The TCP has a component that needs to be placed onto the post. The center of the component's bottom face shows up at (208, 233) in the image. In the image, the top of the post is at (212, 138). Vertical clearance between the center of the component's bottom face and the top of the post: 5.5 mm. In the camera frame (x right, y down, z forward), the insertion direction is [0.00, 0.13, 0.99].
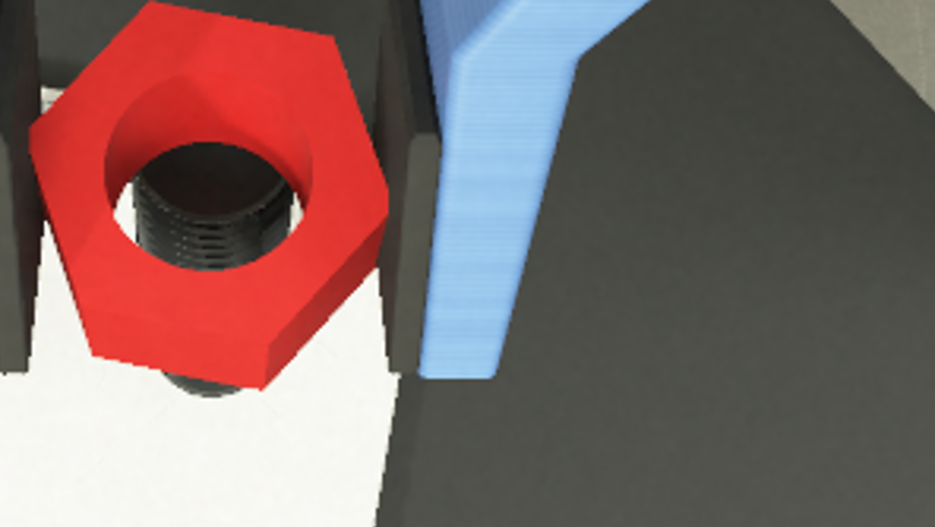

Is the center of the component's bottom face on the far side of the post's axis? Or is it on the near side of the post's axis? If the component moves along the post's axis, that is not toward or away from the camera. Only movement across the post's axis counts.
near side

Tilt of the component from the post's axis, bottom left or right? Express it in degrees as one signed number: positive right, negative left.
0.0

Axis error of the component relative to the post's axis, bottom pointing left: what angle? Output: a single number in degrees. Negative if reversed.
0.0
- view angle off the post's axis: 23.2 degrees
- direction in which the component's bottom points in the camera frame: [0.00, 0.13, 0.99]
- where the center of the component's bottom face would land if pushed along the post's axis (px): (208, 262)
